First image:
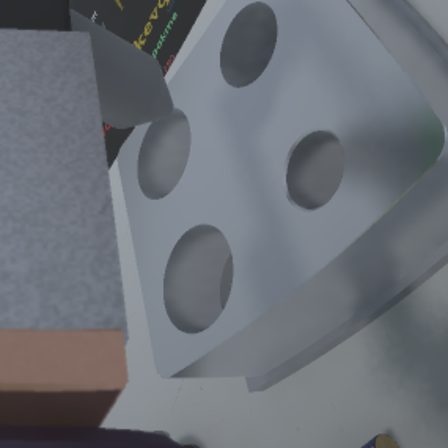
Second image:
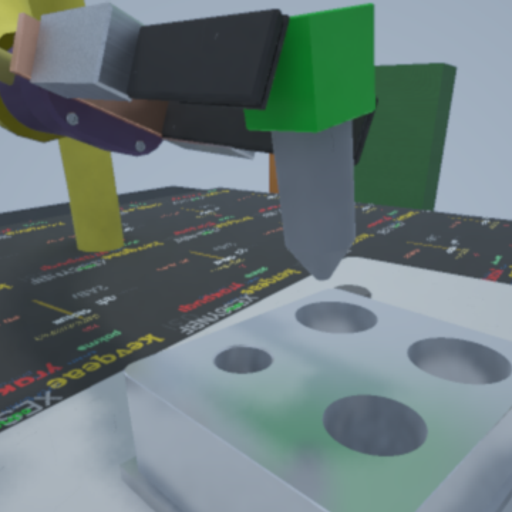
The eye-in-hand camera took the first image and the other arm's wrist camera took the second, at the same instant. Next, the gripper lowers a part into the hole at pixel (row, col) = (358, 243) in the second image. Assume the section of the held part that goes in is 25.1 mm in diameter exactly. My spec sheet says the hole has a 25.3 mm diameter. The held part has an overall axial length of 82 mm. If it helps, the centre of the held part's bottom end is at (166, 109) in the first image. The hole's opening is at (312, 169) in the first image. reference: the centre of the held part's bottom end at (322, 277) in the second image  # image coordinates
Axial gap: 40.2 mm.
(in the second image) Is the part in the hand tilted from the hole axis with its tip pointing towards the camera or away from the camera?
away

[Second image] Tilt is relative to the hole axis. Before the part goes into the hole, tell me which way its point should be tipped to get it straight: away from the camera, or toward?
Toward

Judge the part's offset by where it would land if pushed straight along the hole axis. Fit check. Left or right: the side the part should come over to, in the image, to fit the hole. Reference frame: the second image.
Left

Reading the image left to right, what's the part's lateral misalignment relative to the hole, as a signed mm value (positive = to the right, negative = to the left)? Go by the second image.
+31.2 mm

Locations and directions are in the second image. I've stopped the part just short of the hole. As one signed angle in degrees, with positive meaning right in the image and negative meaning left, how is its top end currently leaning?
-8.0°

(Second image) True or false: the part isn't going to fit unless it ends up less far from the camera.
False

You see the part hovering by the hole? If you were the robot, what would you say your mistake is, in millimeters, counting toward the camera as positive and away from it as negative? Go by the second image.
+9.3 mm

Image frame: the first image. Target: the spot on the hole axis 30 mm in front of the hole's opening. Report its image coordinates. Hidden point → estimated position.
(243, 152)

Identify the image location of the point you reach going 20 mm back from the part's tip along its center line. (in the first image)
(121, 85)

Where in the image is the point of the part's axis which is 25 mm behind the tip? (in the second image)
(317, 212)

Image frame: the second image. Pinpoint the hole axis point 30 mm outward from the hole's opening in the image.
(242, 292)

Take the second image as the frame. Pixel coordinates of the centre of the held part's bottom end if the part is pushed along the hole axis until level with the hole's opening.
(317, 370)

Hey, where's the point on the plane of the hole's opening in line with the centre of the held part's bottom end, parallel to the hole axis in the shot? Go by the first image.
(257, 134)
